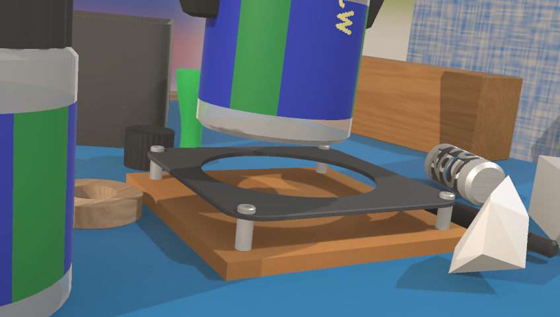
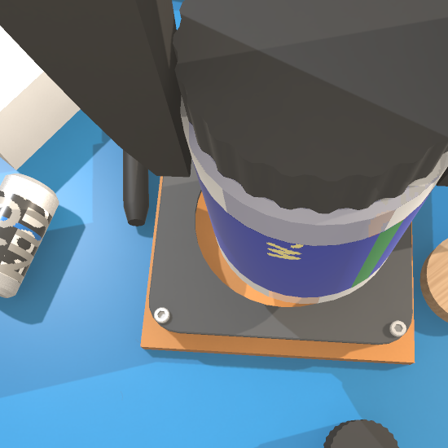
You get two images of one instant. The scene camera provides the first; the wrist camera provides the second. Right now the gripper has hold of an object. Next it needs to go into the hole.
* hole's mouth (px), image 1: (289, 172)
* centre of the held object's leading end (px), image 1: (272, 130)
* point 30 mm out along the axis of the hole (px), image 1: (297, 93)
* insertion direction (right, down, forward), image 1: [-0.10, 0.97, 0.21]
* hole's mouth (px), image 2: (287, 217)
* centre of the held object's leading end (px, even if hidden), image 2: (304, 218)
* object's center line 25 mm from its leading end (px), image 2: (309, 179)
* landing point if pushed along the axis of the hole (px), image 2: (300, 236)
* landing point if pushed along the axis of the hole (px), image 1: (269, 167)
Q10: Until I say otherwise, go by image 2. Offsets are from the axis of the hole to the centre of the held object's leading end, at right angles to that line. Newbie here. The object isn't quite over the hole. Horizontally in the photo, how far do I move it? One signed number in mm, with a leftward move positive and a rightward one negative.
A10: +6 mm
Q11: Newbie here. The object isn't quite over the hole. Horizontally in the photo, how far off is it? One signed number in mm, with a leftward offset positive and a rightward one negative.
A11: -6 mm
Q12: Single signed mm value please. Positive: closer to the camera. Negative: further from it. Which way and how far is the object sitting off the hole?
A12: 7
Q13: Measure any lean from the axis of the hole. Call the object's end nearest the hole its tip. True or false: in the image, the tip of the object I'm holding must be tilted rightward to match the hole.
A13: False
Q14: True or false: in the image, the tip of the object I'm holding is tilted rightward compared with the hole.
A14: True
